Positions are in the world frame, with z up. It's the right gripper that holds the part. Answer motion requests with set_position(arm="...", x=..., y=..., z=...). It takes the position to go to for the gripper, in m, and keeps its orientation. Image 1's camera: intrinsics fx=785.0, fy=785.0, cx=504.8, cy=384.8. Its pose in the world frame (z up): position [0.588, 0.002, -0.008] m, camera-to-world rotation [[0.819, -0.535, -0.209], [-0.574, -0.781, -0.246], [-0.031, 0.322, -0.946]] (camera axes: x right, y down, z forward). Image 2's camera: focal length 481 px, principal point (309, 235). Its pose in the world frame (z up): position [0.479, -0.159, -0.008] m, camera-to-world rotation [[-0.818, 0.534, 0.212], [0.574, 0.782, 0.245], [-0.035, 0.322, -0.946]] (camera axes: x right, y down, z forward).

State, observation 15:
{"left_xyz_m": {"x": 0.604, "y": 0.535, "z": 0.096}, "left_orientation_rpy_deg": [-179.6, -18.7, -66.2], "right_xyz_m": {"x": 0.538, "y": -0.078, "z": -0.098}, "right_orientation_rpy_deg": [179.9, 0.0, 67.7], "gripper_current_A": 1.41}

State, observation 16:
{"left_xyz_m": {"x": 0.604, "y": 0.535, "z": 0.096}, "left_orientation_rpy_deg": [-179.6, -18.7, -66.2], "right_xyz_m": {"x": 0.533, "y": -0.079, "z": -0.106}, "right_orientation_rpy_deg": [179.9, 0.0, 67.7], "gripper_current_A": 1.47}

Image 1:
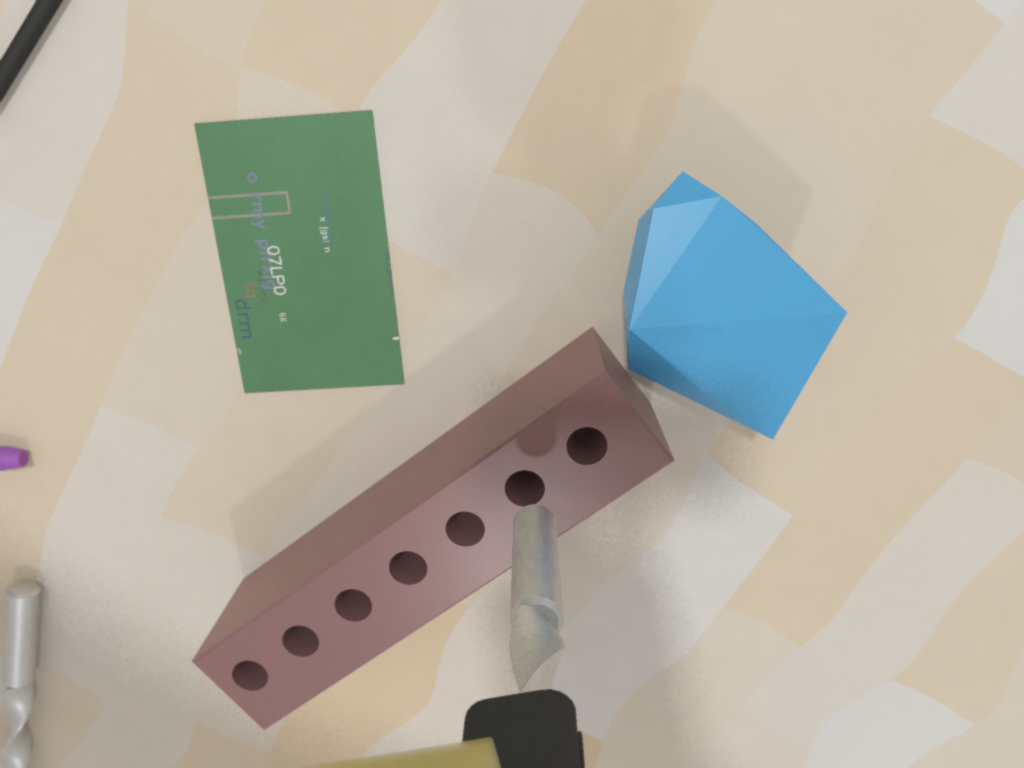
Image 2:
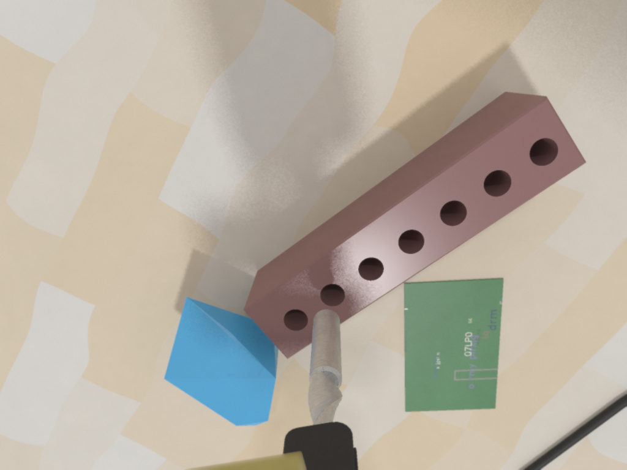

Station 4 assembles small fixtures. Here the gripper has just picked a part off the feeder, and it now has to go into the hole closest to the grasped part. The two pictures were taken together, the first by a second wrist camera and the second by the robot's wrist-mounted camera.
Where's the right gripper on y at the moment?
-0.079 m

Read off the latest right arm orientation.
[179.9, 0.0, 67.7]

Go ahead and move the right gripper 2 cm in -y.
set_position(arm="right", x=0.533, y=-0.099, z=-0.106)

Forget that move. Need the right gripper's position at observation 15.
{"x": 0.538, "y": -0.078, "z": -0.098}

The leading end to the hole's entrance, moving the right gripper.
set_position(arm="right", x=0.530, y=-0.078, z=-0.127)
